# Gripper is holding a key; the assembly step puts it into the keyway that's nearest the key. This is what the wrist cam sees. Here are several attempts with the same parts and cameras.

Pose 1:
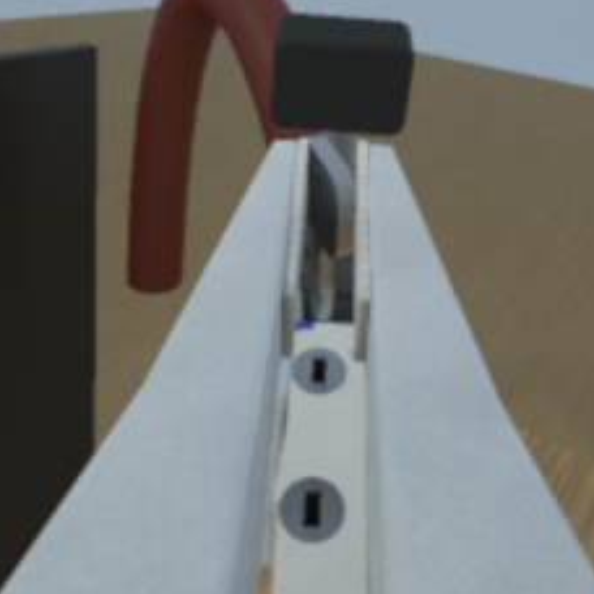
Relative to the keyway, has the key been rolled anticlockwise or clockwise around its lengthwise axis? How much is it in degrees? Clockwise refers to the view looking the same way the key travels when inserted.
anticlockwise, 25°
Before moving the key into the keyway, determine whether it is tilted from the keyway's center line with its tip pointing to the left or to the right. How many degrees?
0°
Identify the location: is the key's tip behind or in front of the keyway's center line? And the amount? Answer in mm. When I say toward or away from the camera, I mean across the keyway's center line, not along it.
behind, 5.3 mm
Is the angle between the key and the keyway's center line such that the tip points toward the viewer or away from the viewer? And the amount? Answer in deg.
0°
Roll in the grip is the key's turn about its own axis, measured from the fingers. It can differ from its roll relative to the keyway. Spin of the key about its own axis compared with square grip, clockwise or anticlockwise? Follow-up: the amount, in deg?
anticlockwise, 25°

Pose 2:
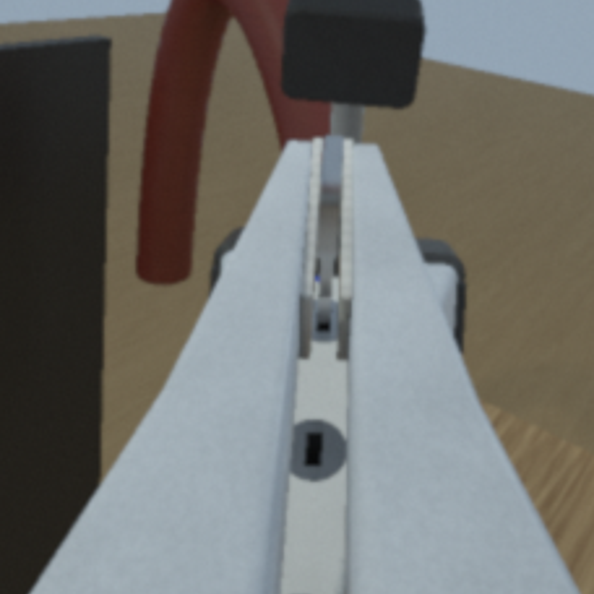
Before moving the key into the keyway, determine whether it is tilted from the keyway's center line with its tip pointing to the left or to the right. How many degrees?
0°
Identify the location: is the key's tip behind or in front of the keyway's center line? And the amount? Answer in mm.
0.0 mm
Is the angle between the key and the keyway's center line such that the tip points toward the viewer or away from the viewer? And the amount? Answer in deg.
0°
